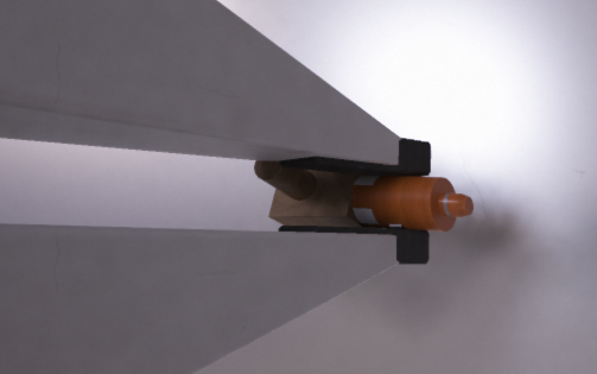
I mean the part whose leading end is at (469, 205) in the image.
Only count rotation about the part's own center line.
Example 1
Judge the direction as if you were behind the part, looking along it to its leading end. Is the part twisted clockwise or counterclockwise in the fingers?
counterclockwise
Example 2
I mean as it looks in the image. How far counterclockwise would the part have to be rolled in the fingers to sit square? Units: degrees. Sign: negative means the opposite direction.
17.7
